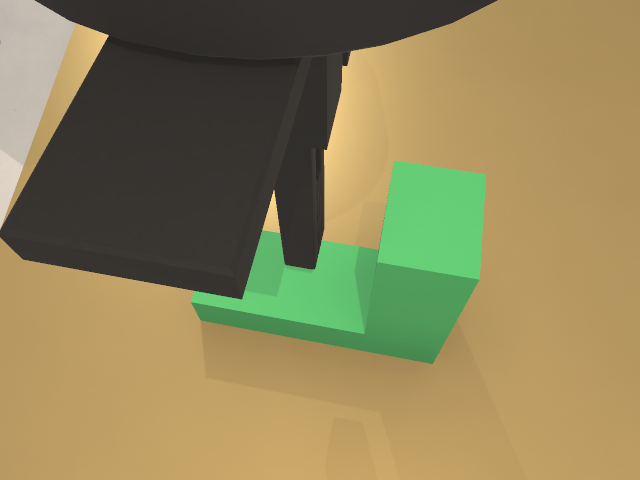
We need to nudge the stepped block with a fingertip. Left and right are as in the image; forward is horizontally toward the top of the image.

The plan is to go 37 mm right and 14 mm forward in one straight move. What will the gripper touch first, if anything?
The stepped block
